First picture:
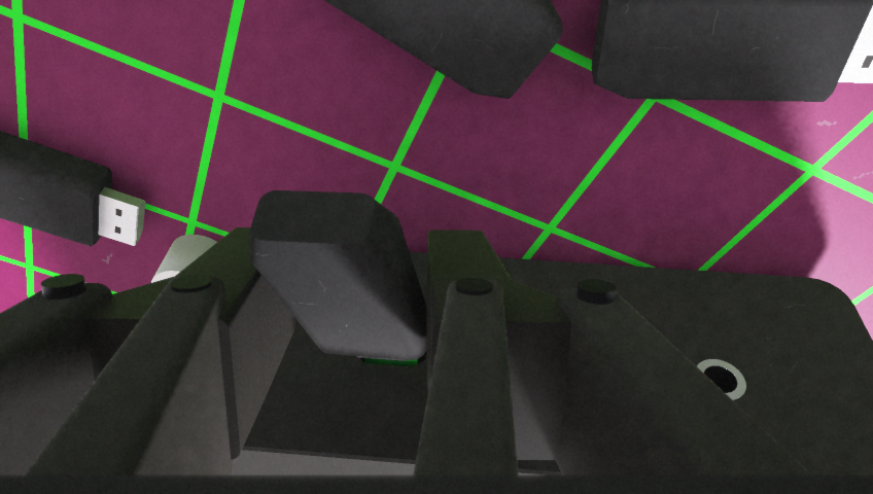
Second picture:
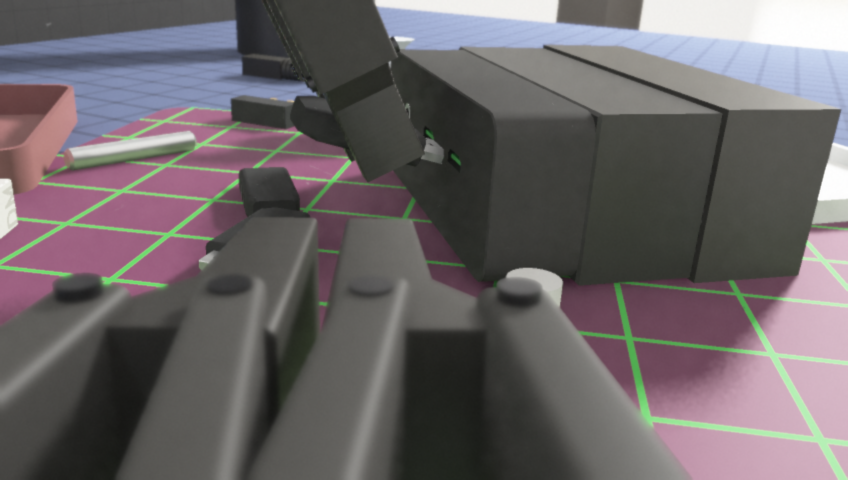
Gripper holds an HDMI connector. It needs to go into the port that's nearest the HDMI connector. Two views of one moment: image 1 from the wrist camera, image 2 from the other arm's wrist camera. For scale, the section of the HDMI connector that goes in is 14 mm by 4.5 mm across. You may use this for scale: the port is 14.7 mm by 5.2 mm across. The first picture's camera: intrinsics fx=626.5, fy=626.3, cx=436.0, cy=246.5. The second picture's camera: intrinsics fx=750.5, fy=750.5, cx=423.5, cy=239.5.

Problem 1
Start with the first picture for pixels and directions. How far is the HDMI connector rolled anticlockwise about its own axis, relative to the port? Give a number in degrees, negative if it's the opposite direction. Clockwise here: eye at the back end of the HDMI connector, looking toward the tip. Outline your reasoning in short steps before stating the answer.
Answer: Across its tip, its midline runs from (349, 346) to (418, 351)
Matched to the port, that would run from (349, 347) to (418, 349)
So it's rolled about 3° clockwise
Answer: -3
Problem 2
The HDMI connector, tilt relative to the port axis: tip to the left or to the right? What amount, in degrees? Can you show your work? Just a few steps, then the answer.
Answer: Tip at (383, 348)
30 mm back along its center line: (347, 282)
If it were straight, that would be at (374, 239)
The difference has a component of 29.2 px to the left
At about 6.22 px/mm, that's 29.2 / 6.22 = 4.7 mm
Its back end leans asin(4.7 / 30) = 9° that way, so its tip points to the right
Answer: right, 9°
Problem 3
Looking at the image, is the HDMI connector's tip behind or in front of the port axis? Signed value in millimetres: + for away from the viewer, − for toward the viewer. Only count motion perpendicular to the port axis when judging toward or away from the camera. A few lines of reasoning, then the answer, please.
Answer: The first picture: tip at (383, 348), port at (390, 354)
The second picture: tip at (436, 150), port at (454, 159)
Let g be the gap along the axis, d the offset away from the first picture's camera, and s the offset to the right in the first picture
s ≈ -1.4 mm
In the first picture it looks 1.3 mm out along the axis: 0.59 g + 0.8 d + 0.01 s = 1.3
In the second picture it looks 5.9 mm out along the axis: 0.95 g + 0.02 d + 0.3 s = 5.9
Solving: g = 6.7 mm, d = -3.3 mm
Answer: -3.3
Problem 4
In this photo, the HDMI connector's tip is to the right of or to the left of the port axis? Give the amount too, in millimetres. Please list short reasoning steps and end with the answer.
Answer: Tip at (383, 348), port at (390, 354)
Gap along the axis ≈ 6.7 mm
Pushed straight in, it lands at (385, 368)
Its miss has a component of 6.6 px to the left
Scale that way ≈ 4.82 px/mm
Offset = 6.6 / 4.82 = 1.4 mm
Answer: left, 1.4 mm
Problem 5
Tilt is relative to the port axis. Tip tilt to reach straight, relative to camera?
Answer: 16° toward the camera.
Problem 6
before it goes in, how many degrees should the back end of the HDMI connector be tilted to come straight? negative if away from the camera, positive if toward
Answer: -16°
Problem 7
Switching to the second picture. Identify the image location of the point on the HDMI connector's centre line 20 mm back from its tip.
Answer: (383, 136)
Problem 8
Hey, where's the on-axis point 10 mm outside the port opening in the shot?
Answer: (426, 160)
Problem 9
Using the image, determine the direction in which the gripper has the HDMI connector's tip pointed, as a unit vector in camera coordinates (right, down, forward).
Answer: [0.88, 0.18, 0.44]
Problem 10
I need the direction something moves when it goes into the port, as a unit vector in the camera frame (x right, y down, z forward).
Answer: [0.97, -0.05, 0.26]
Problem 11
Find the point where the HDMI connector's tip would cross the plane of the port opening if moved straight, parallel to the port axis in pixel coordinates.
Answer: (455, 150)
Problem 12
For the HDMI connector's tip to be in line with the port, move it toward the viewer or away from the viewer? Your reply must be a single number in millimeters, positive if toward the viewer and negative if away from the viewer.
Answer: -1.6
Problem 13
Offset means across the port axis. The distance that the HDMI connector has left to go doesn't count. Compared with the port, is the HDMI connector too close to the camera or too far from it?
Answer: Too close
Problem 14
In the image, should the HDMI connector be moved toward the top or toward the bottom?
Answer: Bottom
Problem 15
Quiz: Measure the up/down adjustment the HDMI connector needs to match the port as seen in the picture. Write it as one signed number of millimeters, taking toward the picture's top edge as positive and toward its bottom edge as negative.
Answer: -3.2 mm
